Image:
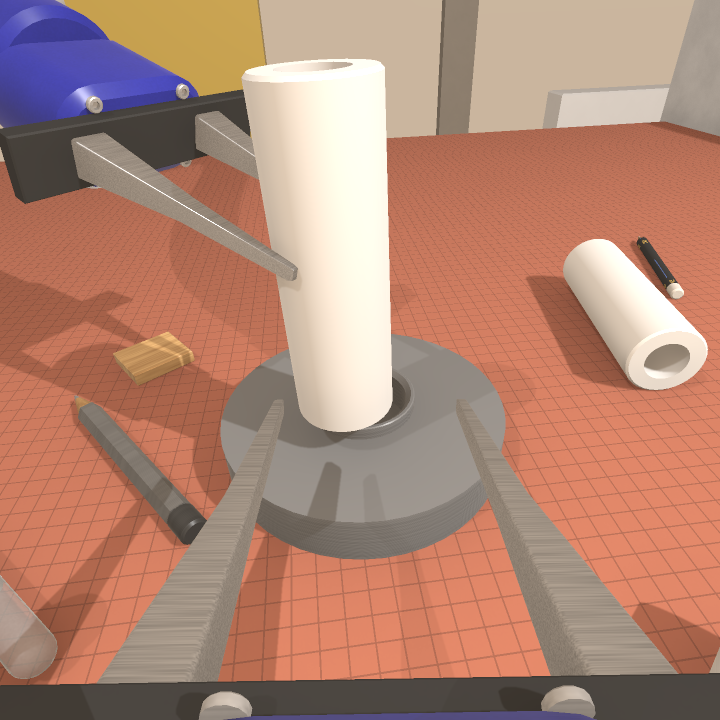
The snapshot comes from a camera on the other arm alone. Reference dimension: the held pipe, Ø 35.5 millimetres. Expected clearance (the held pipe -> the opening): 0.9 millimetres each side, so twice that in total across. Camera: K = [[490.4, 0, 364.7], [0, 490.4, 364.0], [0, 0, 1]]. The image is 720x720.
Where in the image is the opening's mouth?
(361, 392)
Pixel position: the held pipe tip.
(345, 398)
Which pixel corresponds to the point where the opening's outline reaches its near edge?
(363, 422)
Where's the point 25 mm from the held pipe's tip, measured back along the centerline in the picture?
(340, 344)
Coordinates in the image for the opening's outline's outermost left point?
(316, 395)
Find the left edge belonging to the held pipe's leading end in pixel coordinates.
(299, 402)
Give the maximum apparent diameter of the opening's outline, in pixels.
90
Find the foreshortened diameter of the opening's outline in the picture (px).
56
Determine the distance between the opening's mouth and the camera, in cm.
20.4 cm
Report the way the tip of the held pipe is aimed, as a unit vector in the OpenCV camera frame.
[0.05, 0.80, 0.60]
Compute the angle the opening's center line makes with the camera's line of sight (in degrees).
51
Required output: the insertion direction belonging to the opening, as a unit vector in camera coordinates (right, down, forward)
[0.03, 0.82, 0.58]
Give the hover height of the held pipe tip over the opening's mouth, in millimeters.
9.2
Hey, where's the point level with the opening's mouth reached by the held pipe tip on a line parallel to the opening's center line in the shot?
(347, 417)
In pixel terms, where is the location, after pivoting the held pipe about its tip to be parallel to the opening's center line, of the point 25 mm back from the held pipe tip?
(341, 343)
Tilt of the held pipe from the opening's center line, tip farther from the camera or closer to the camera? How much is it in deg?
1 degree farther
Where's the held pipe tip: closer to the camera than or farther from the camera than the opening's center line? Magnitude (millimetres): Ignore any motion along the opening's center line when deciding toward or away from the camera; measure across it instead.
14.9 mm closer
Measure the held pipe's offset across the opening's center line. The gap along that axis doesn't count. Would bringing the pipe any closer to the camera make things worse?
Yes
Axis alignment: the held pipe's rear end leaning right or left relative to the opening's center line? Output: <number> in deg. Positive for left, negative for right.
1
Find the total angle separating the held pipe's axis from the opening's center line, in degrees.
2
